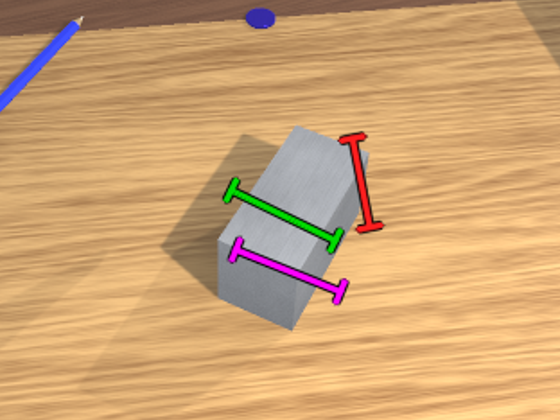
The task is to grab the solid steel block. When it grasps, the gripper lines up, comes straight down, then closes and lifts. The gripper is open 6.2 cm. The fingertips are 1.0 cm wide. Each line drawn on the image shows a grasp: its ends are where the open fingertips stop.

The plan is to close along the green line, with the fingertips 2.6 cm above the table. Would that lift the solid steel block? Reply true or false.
true
